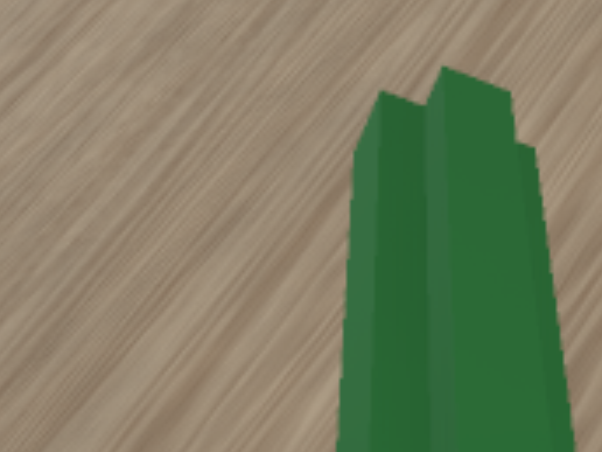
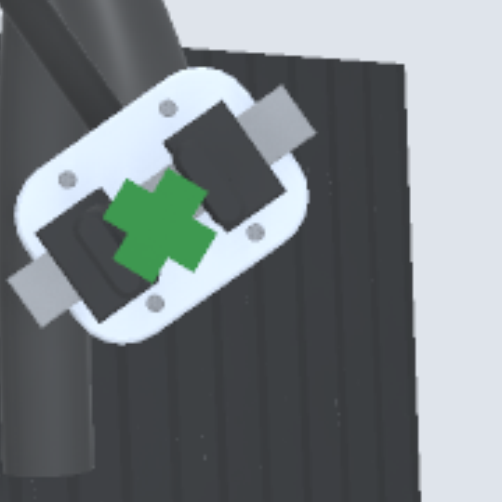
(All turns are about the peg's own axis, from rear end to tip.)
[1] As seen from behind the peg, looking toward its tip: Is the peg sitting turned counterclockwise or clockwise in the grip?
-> Clockwise
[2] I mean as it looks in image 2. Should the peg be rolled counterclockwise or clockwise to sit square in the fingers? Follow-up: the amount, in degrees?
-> Clockwise, 23.5 degrees
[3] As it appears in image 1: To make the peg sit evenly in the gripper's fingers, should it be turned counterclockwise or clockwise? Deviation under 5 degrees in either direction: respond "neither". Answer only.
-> Counterclockwise
